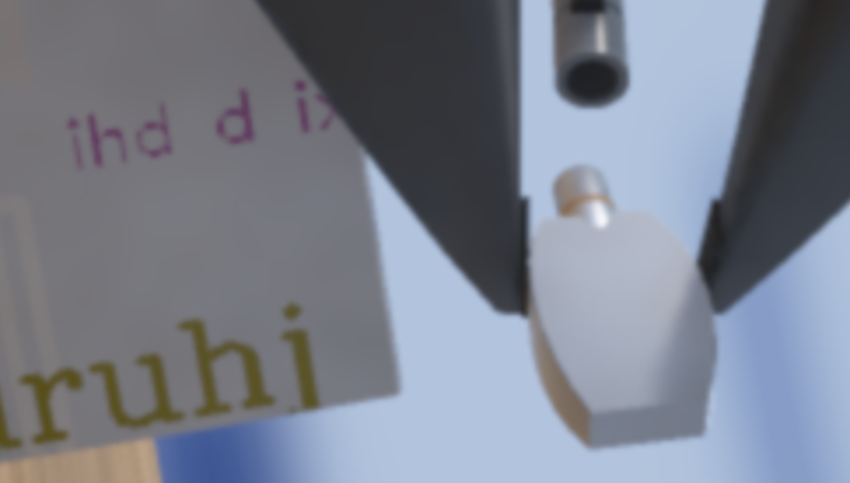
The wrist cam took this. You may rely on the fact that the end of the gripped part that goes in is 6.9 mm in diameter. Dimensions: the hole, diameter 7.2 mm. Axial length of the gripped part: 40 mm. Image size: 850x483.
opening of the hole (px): x=592, y=81
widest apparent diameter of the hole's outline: 55 px
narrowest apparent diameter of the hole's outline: 41 px
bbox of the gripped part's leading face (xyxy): [551, 163, 606, 208]
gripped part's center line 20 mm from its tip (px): x=611, y=294
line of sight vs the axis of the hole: 41 deg
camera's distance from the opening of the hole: 20.7 cm
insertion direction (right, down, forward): [0.01, -0.73, 0.68]
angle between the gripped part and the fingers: 64 deg
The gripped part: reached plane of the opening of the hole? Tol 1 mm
no
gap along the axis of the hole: 0.0194 m
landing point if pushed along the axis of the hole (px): x=574, y=80
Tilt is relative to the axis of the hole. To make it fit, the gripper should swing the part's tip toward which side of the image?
Right
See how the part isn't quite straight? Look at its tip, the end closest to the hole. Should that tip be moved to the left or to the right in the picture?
Right
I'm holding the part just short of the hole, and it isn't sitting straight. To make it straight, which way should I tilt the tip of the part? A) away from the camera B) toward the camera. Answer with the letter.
B
